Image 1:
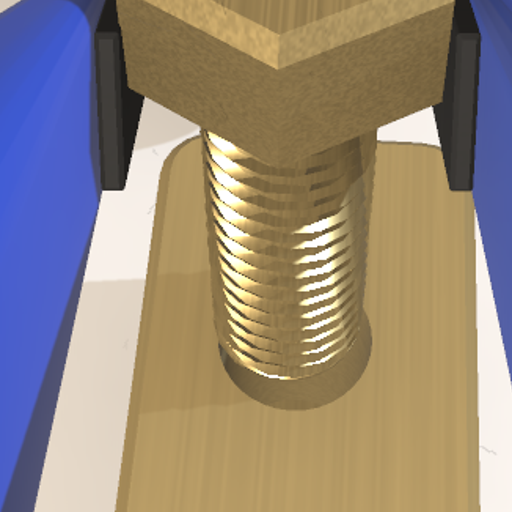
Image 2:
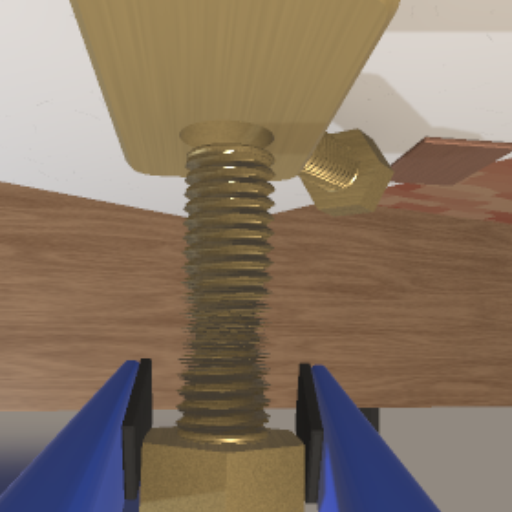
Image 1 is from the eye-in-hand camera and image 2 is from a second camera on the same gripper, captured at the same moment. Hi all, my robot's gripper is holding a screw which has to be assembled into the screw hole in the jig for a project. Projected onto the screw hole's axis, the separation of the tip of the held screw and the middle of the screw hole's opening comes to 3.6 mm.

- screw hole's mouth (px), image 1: (295, 338)
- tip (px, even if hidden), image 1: (288, 316)
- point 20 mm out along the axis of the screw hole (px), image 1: (296, 263)
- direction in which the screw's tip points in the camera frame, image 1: [-0.01, 0.64, 0.77]
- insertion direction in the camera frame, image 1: [-0.01, 0.62, 0.79]
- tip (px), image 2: (230, 155)
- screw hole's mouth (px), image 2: (226, 137)
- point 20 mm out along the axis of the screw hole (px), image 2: (224, 228)
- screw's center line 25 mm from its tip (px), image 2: (227, 270)
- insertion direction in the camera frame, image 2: [0.03, -0.99, 0.17]
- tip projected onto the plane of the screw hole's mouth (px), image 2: (231, 139)
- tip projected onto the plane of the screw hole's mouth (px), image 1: (288, 329)
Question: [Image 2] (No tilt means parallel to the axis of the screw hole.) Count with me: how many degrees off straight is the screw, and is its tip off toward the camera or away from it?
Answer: 2 degrees, toward the camera.
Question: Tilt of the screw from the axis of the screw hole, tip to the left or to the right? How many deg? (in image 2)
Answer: 0 deg
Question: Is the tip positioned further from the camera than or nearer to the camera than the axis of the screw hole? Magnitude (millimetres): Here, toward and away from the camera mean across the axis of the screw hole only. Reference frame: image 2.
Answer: 1 mm further
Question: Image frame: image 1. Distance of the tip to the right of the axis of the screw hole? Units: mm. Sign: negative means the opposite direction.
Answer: -1
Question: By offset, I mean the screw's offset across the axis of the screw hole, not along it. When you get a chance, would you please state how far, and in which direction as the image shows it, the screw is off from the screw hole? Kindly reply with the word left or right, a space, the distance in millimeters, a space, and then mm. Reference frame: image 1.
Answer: left 1 mm
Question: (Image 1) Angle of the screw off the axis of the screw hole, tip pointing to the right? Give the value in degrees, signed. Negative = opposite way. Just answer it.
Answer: 0
